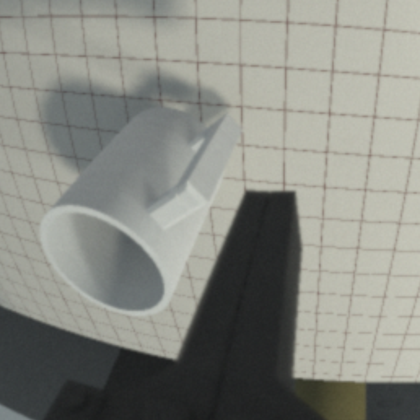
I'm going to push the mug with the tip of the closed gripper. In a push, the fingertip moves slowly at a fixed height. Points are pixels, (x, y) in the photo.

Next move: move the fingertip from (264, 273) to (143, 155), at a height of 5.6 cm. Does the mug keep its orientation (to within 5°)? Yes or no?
No
